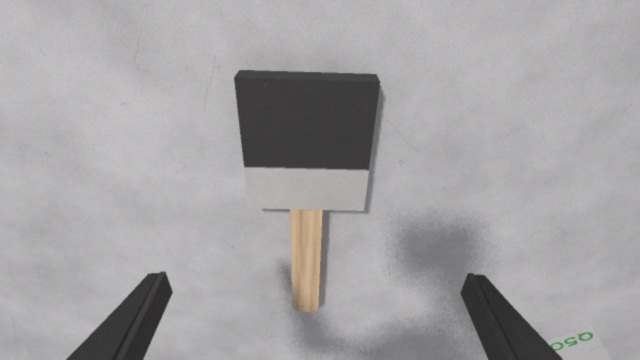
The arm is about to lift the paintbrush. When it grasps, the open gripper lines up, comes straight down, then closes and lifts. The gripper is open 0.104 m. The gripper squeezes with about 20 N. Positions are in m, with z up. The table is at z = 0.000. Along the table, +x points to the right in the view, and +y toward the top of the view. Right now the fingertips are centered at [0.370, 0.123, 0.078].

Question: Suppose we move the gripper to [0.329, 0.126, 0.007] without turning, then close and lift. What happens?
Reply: A finger hits the paintbrush on the way in.

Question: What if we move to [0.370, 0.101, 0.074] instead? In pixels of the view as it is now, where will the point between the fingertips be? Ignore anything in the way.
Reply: [317, 310]

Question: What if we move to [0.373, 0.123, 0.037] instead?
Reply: [323, 210]
